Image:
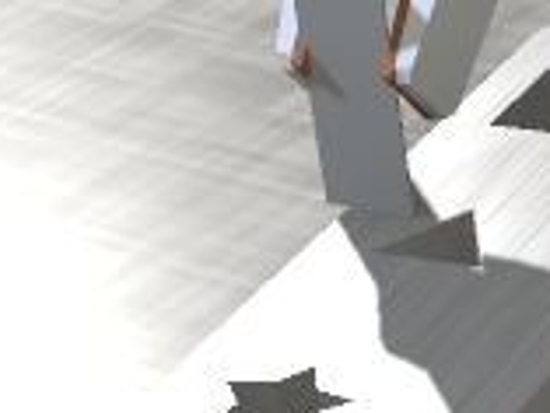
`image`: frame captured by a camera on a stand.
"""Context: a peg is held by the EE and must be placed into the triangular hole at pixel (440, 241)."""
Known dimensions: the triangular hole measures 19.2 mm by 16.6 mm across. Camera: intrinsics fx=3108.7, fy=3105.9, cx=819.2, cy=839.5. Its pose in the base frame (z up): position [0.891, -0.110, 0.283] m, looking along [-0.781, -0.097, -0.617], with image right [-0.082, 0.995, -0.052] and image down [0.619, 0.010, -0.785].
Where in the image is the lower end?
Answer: (383, 197)
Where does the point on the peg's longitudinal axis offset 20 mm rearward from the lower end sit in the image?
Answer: (365, 80)
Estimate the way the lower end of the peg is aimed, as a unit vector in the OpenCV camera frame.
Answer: [0.05, 0.78, 0.62]
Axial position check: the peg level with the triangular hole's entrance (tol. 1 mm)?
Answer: Yes
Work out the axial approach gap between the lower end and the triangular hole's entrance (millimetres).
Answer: 0.1
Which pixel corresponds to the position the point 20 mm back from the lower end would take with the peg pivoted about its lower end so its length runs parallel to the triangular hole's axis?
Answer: (365, 80)
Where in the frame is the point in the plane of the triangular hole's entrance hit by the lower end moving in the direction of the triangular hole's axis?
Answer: (383, 198)
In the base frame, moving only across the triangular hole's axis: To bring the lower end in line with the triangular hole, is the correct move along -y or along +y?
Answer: +y
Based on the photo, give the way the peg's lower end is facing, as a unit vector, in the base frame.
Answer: [0.00, 0.00, -1.00]
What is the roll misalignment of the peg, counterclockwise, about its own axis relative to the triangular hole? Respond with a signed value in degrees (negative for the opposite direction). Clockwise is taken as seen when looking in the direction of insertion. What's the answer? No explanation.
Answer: 0
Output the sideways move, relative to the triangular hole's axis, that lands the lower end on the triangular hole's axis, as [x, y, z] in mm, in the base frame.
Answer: [15.0, 11.9, 0.0]
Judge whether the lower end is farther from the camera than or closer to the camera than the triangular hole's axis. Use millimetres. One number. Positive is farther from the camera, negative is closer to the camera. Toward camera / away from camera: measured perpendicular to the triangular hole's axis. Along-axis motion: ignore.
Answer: 17.5
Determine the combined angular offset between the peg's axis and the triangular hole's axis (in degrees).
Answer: 0
